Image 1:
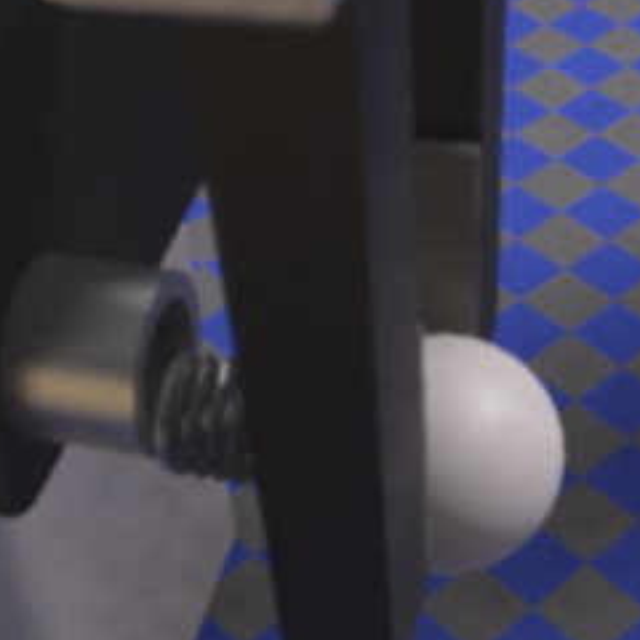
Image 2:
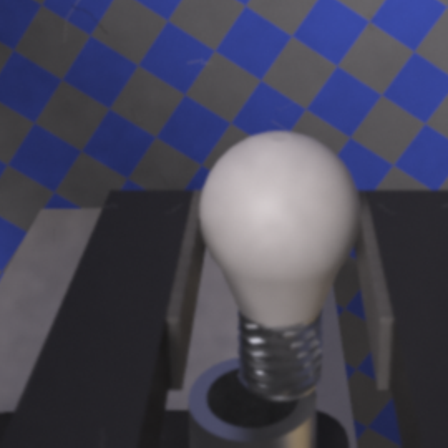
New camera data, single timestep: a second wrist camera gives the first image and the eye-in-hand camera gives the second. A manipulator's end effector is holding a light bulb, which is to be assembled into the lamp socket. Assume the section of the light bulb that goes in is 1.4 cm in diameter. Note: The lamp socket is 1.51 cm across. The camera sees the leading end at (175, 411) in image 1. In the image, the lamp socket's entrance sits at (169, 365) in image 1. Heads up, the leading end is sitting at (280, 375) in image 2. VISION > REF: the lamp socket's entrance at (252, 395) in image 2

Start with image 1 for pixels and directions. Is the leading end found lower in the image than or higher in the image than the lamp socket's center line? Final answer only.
Lower
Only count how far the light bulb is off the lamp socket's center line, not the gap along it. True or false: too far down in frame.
True
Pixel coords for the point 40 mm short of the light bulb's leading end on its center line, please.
(541, 470)
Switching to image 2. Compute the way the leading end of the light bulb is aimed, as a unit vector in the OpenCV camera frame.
[0.00, 0.97, 0.26]
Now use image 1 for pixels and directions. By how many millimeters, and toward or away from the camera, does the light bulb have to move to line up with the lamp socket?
1.4 mm away from the camera.
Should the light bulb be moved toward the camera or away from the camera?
away from the camera
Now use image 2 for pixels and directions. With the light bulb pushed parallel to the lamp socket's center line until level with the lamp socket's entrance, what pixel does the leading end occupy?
(280, 386)
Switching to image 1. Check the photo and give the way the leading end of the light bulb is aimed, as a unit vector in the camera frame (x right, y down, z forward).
[-0.97, -0.16, 0.19]
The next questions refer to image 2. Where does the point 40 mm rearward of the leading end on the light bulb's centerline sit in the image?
(280, 149)
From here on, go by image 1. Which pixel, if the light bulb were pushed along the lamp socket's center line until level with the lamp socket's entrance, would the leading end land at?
(158, 408)
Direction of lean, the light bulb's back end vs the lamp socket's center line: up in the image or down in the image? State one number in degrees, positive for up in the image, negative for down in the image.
0
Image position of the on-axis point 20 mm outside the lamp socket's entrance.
(344, 392)
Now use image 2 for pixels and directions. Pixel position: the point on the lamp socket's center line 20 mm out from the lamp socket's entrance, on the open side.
(251, 286)
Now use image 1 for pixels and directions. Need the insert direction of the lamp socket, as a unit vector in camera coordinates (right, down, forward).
[-0.97, -0.16, 0.19]
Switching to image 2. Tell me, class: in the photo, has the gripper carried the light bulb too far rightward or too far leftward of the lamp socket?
It has carried it too far rightward.
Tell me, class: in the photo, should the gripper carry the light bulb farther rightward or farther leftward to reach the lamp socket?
It should carry it farther leftward.
